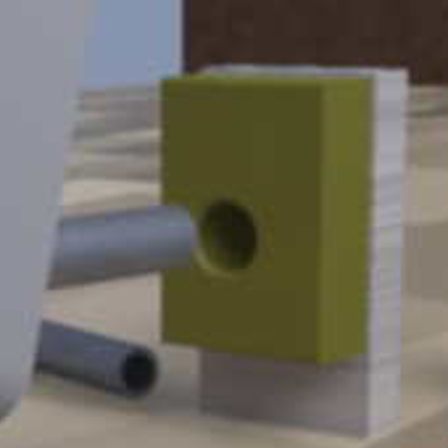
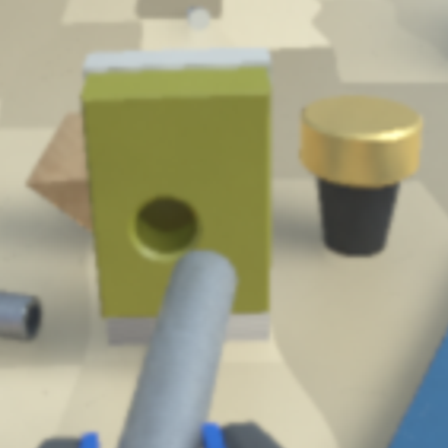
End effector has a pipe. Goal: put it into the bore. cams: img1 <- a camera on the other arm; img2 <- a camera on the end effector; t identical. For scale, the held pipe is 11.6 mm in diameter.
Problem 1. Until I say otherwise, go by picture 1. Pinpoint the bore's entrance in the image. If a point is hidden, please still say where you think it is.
(223, 237)
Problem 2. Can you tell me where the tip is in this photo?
(172, 237)
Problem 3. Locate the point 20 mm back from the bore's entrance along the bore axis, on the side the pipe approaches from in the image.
(162, 250)
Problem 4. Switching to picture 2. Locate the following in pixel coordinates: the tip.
(204, 278)
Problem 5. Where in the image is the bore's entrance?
(165, 229)
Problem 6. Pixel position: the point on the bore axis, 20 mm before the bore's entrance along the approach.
(162, 277)
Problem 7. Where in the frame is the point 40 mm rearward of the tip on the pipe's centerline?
(167, 418)
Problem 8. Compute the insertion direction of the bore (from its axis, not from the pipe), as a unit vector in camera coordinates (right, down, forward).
[-0.02, -0.56, 0.83]
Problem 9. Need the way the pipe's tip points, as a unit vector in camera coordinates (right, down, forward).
[0.12, -0.56, 0.82]
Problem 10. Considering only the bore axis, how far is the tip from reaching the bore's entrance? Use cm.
2.77 cm
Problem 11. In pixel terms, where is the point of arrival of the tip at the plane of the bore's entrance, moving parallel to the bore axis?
(202, 211)
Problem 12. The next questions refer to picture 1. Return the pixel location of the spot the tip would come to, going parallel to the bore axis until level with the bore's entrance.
(259, 220)
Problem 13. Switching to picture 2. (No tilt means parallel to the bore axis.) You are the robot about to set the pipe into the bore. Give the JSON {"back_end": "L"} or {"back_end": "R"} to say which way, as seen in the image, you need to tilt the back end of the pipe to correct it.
{"back_end": "R"}
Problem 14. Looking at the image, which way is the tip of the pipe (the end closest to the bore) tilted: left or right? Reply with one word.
right
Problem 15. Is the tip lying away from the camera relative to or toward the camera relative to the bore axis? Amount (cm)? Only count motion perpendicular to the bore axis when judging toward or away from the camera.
toward, 0.42 cm
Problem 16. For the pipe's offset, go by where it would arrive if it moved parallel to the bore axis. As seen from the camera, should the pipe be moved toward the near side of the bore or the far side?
far
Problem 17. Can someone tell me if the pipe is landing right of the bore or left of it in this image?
It's landing right of it.
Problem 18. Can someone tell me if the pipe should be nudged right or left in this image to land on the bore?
It should be nudged left.
